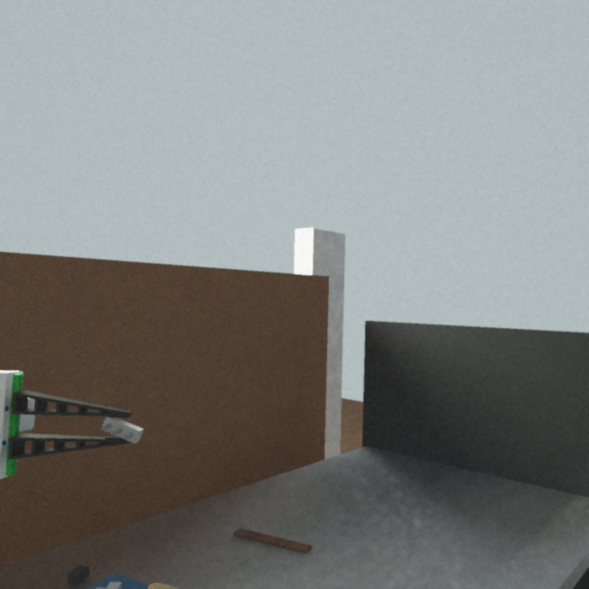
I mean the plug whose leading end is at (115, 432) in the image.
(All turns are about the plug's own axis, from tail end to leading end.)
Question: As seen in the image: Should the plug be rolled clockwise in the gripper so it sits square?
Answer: no

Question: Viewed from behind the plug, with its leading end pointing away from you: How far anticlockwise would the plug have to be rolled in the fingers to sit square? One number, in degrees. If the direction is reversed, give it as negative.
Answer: -20

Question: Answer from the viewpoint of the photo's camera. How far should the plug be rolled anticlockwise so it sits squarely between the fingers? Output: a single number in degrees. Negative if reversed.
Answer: 20
